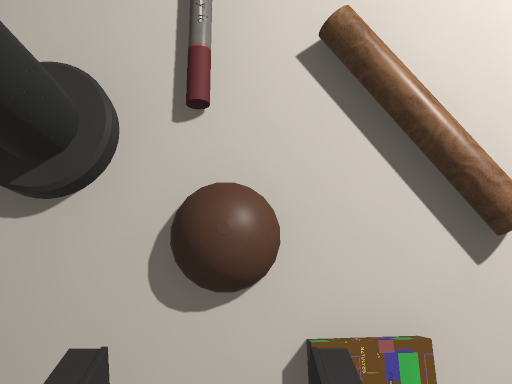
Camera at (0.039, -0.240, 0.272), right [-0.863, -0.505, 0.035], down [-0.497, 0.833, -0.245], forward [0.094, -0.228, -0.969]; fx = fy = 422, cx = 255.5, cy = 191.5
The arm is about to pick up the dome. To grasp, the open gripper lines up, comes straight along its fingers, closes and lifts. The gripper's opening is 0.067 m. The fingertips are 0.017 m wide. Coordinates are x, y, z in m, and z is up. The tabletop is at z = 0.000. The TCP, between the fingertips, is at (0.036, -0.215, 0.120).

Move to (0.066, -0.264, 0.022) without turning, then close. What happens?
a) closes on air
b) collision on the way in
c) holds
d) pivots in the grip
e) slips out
e

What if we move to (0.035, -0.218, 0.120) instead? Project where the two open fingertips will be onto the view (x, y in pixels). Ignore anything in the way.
(116, 362) and (315, 362)

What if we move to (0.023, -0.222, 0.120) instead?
(154, 368) and (352, 368)

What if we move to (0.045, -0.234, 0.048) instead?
(159, 302) and (289, 303)

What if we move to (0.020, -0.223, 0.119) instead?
(162, 372) and (360, 371)
